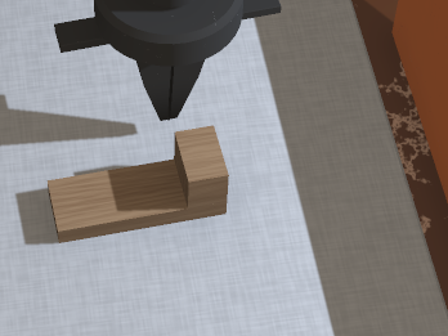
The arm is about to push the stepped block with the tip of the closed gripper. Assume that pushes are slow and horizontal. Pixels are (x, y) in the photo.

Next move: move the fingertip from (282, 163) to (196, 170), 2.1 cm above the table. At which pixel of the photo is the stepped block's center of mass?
(158, 187)

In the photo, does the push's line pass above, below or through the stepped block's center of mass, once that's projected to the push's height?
Through it

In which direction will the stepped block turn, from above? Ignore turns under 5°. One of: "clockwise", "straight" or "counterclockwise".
straight
